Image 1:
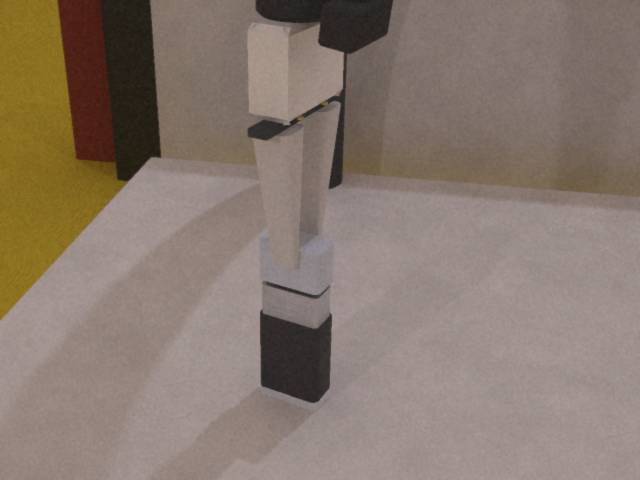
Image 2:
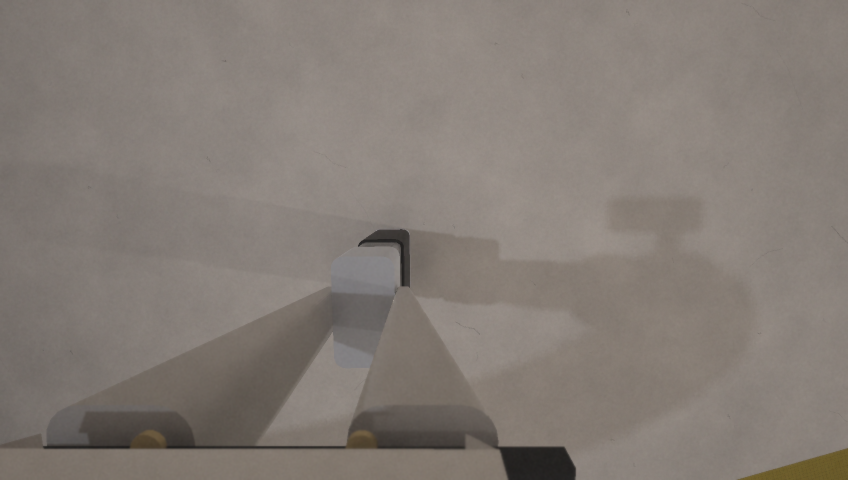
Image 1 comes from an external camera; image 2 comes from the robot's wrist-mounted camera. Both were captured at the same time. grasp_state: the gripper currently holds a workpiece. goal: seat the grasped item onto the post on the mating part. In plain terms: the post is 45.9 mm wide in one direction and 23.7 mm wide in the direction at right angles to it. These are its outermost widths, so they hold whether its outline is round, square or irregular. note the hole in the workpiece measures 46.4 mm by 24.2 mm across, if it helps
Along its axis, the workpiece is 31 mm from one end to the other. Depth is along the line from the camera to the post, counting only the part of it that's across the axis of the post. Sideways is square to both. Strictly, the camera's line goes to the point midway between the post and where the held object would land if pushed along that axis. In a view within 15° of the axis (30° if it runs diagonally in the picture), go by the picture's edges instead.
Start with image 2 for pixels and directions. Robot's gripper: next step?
It's lined up and straight, so slide it straight on.
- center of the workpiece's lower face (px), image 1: [296, 279]
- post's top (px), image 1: [296, 284]
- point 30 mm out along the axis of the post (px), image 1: [296, 247]
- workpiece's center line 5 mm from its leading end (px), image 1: [296, 273]
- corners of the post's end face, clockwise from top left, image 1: [260, 283], [276, 269], [332, 285], [317, 300]
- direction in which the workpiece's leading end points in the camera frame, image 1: [-0.02, 0.88, 0.47]
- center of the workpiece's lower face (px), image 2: [374, 294]
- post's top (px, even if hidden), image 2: [375, 291]
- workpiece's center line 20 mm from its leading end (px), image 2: [368, 305]
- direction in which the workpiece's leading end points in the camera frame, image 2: [0.01, -0.11, 0.99]
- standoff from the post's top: 4.2 mm
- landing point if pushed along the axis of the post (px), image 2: [375, 291]
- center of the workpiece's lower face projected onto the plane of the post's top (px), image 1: [296, 284]
